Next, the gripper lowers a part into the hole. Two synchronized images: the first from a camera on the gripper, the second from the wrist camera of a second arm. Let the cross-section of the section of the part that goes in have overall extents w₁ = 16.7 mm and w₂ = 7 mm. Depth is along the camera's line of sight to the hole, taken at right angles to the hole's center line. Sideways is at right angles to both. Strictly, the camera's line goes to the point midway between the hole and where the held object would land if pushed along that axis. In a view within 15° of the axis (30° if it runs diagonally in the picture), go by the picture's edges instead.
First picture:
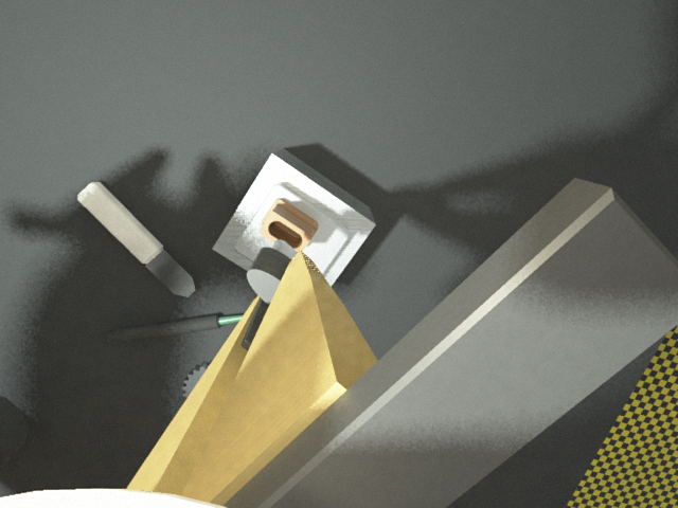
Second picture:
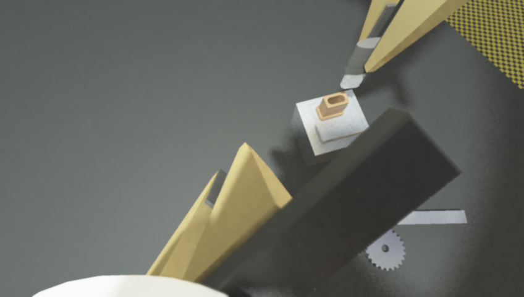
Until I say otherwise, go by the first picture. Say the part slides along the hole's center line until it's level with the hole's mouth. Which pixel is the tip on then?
(293, 240)
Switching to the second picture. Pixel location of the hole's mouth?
(336, 99)
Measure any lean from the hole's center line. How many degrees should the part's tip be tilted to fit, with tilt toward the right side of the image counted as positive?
-2°
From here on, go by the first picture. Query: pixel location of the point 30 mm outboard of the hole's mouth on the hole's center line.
(277, 253)
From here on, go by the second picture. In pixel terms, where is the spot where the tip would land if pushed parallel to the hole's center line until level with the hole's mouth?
(341, 98)
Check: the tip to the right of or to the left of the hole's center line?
right
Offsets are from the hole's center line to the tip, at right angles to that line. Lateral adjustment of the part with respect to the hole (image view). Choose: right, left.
Left
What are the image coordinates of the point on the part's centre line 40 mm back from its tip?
(368, 51)
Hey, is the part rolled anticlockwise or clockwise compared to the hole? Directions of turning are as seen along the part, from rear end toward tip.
clockwise
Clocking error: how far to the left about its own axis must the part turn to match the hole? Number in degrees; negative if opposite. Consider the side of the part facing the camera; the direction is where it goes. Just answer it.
-8
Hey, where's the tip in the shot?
(349, 84)
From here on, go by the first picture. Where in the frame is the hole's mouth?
(285, 234)
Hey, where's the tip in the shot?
(288, 254)
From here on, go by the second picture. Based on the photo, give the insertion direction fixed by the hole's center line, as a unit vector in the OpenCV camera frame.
[0.00, 0.31, 0.95]
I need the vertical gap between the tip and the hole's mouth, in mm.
23.2 mm
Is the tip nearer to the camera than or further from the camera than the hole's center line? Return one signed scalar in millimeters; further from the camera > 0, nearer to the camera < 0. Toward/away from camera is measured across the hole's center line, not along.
3.4
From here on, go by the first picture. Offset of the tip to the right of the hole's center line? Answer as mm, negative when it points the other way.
4.6
